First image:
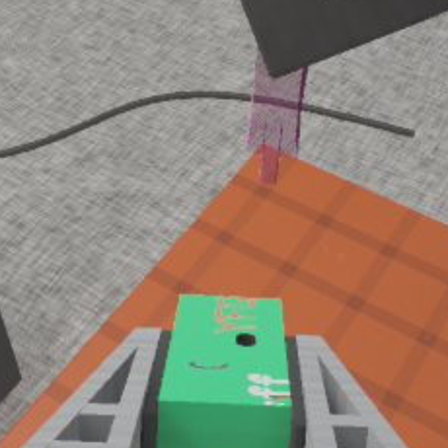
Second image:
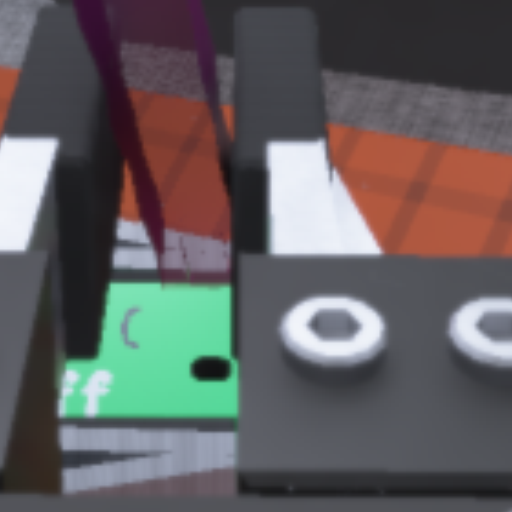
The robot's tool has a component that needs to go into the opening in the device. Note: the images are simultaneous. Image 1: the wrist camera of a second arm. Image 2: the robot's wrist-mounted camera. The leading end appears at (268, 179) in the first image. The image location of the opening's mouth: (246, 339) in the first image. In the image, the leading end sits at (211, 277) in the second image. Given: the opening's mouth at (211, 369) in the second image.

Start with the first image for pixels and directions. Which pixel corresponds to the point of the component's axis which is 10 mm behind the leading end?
(275, 108)

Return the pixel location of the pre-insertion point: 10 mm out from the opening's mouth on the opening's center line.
(249, 271)

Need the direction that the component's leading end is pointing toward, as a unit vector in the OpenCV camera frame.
[-0.10, 0.95, 0.31]

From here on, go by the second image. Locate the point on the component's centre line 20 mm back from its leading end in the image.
(183, 167)

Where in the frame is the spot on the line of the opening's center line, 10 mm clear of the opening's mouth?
(210, 326)

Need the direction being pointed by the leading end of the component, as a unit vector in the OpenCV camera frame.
[0.09, 0.57, 0.82]

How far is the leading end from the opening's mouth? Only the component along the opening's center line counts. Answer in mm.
23 mm

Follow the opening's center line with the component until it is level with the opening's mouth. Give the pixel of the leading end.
(212, 384)

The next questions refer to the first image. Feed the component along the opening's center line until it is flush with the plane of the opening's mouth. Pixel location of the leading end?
(258, 339)

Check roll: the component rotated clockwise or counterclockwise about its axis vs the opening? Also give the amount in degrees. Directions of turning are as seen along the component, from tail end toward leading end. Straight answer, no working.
0°

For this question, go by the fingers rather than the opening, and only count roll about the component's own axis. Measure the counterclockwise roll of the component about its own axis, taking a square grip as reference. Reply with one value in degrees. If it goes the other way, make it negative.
0

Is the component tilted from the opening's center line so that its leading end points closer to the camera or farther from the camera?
Farther

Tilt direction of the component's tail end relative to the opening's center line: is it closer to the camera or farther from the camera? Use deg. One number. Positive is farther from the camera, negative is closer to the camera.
-6

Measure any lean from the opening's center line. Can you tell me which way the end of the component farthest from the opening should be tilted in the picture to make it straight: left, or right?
Left

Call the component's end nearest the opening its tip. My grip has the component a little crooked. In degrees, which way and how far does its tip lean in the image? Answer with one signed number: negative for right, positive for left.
3°
